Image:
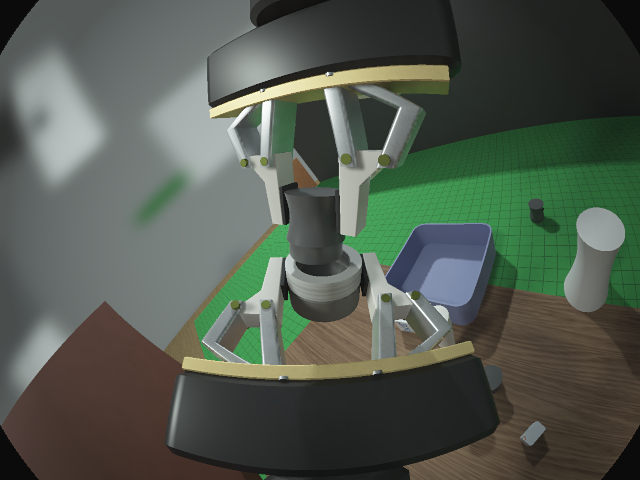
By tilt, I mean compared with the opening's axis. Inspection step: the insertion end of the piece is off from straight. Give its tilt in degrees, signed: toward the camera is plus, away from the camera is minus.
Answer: 7°
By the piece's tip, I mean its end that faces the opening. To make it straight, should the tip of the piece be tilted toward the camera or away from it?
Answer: The tip should be tilted 7° away from the camera.
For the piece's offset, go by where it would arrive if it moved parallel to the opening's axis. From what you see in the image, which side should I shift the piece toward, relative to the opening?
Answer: The right
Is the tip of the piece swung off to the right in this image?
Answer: No.
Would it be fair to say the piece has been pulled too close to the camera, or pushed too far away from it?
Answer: pushed
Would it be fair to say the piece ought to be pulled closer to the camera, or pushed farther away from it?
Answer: pulled
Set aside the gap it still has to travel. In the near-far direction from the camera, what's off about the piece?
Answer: It's too far from the camera.
